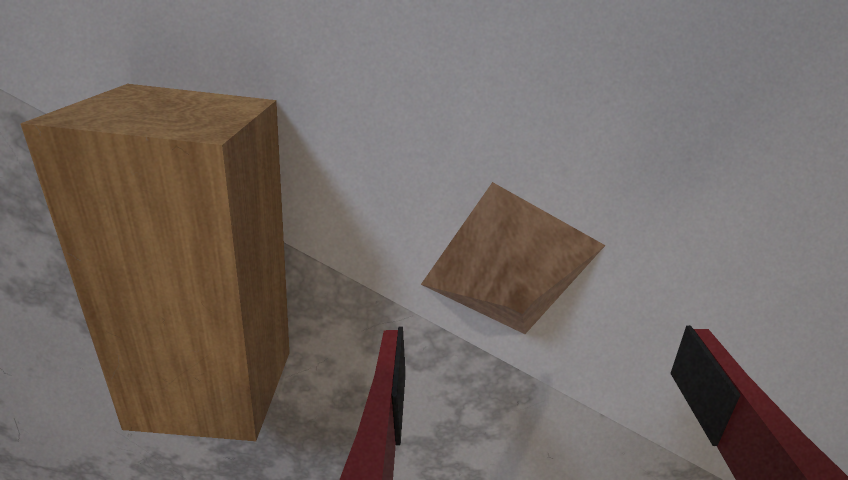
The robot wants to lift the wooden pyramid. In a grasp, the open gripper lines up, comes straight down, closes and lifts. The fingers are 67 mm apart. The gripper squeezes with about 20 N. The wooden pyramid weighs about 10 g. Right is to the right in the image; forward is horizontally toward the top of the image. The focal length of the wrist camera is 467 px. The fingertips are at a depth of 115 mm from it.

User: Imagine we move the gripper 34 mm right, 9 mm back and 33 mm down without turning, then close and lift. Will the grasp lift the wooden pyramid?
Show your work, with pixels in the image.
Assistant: Open fingertips: [516, 300] and [731, 299]
Their height above the table: 17 mm
Way in: a finger hits the wooden pyramid at [517, 292].
Answer: No.
